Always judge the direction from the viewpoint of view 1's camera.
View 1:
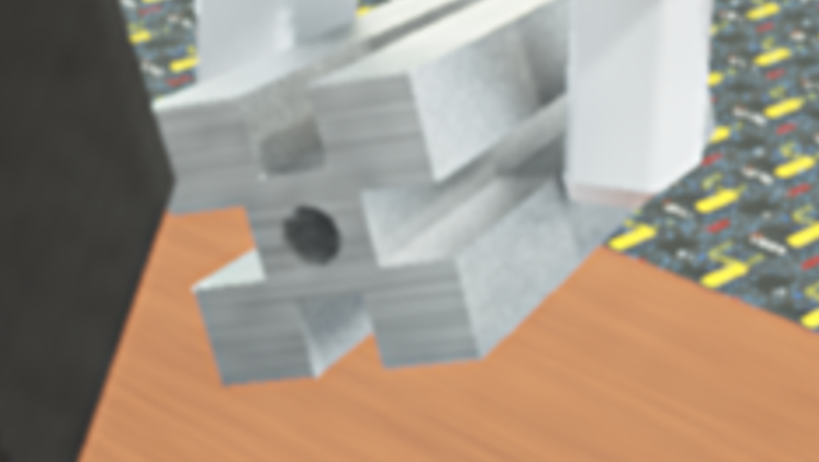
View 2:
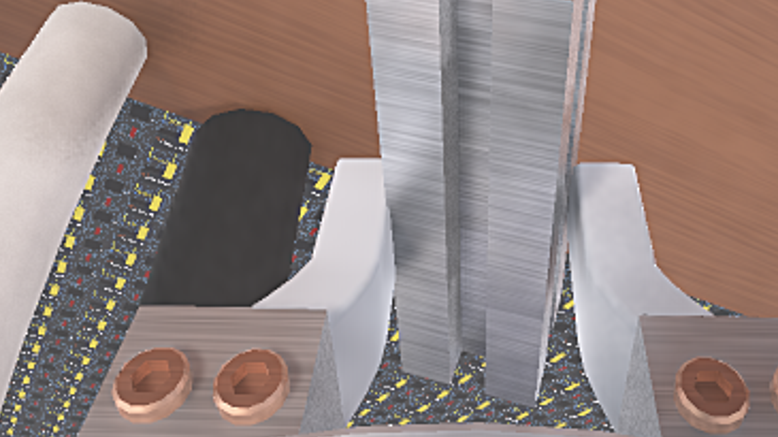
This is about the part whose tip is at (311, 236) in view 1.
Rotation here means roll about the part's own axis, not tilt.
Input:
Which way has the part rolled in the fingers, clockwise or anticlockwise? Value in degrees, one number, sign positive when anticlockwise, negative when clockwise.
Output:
15
